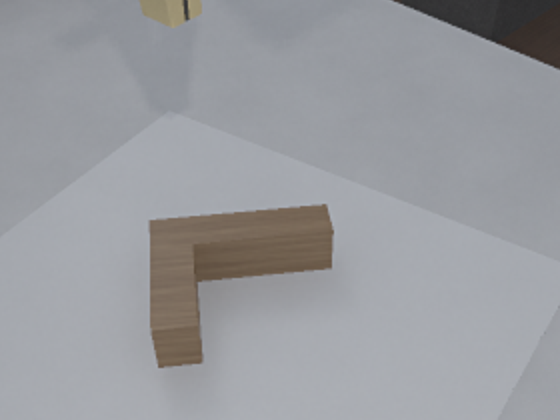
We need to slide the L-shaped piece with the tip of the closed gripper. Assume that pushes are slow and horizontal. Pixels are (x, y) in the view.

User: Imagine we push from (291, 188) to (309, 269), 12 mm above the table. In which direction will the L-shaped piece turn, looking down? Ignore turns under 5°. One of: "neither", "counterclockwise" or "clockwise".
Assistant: clockwise
